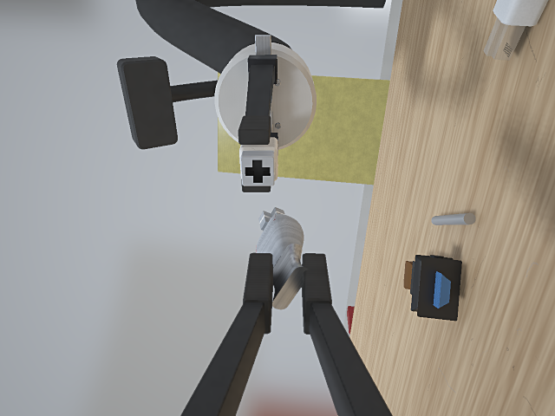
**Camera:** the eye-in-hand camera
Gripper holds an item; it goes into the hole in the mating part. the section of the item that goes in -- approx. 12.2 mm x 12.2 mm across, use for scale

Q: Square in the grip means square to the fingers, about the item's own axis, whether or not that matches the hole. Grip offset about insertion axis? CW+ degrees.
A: +29°

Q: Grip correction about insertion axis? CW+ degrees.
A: -29°

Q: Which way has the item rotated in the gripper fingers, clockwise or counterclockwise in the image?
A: Clockwise

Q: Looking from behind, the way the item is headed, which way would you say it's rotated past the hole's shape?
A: Clockwise.

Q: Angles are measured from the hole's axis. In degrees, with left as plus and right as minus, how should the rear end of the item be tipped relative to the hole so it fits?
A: +9°

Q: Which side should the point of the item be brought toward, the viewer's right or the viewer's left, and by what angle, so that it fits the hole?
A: The viewer's right, 9°

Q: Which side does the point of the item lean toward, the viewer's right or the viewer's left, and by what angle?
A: The viewer's left, 9°

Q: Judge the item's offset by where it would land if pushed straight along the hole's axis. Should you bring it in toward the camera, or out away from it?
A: In toward the camera

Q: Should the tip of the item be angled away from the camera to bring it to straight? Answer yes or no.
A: no

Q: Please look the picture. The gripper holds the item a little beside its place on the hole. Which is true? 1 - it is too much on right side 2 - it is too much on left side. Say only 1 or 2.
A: 1

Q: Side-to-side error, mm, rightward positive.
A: 9 mm
